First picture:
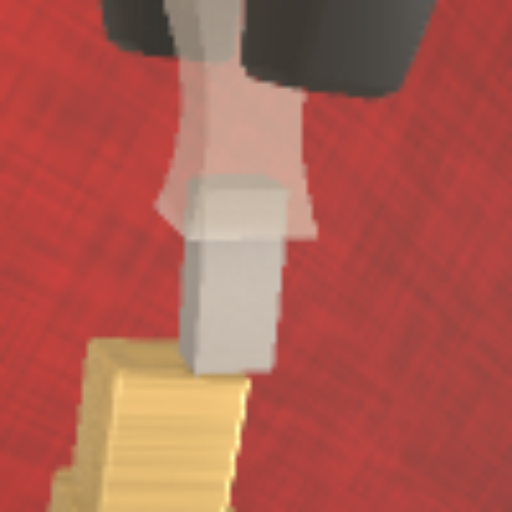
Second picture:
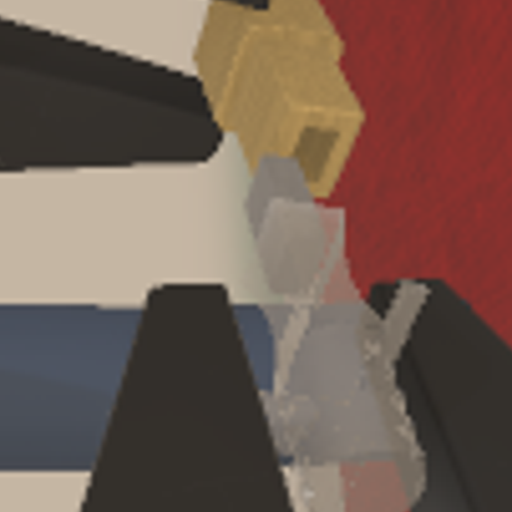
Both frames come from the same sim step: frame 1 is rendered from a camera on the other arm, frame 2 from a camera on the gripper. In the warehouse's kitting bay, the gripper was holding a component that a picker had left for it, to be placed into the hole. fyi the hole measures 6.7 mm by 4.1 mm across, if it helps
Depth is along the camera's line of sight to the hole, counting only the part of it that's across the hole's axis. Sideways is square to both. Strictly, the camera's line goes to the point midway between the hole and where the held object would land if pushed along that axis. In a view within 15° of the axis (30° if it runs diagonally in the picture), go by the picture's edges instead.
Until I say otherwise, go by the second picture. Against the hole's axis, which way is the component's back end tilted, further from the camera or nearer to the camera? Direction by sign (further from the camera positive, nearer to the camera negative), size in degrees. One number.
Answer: -8.1

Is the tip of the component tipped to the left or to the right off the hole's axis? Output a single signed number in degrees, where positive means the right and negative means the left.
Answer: 0.9

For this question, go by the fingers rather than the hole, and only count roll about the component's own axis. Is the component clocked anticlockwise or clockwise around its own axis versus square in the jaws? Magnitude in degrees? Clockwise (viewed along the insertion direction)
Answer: clockwise, 7.2 degrees

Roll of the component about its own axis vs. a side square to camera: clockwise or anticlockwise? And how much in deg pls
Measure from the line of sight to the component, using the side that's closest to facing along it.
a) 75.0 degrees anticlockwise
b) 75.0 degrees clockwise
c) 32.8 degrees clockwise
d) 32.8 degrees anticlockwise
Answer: c

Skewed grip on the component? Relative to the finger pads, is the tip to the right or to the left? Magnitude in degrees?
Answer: right, 4.8 degrees
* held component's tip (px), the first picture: [224, 362]
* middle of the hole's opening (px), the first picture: [168, 355]
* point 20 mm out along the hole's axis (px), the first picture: [196, 98]
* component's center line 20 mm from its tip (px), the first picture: [241, 100]
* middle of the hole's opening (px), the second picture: [311, 155]
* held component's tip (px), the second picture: [270, 181]
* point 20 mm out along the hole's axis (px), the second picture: [371, 299]
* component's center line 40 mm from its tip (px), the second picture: [364, 482]
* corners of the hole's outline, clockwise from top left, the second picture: [303, 126], [340, 131], [317, 182], [282, 178]
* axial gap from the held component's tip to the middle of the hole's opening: 0.8 mm
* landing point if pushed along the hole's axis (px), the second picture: [267, 176]
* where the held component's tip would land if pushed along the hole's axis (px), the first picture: [222, 373]

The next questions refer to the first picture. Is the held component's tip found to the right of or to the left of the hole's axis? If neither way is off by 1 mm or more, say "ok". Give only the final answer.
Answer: right
